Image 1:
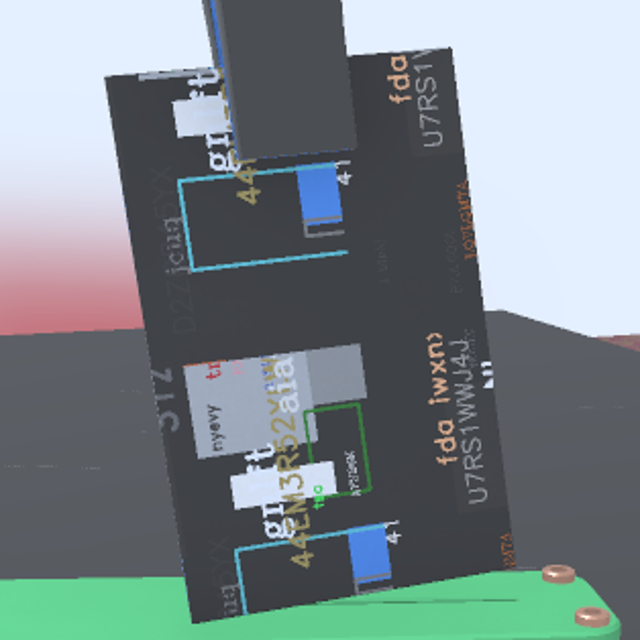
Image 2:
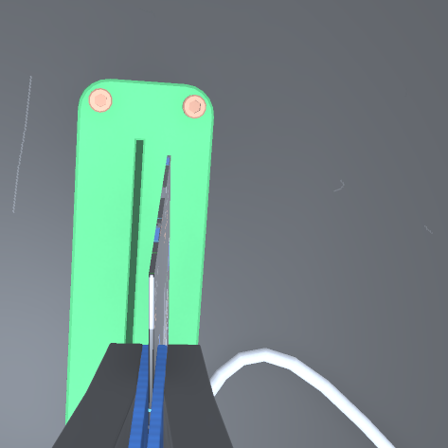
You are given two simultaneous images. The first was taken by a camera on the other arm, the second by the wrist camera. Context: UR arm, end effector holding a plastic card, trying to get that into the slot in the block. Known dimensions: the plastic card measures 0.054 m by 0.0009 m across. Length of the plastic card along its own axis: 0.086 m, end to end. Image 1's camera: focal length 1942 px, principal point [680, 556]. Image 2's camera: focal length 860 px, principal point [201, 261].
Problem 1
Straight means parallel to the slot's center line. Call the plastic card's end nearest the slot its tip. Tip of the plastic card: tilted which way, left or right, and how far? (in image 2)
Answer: 7.7° to the right
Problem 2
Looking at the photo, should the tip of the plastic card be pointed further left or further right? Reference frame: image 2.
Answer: It should be pointed further left.
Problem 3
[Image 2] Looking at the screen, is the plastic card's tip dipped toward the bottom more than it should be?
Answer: No
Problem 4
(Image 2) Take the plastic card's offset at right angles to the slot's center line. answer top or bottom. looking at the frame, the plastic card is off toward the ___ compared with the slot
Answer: bottom
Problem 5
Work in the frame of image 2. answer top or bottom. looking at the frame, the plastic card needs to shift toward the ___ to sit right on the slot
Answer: top
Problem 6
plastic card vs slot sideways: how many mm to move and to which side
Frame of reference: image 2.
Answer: 8.4 mm, left
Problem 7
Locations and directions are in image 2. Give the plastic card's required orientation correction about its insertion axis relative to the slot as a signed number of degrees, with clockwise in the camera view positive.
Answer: 3.2°
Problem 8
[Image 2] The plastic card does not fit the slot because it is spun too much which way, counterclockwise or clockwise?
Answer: counterclockwise
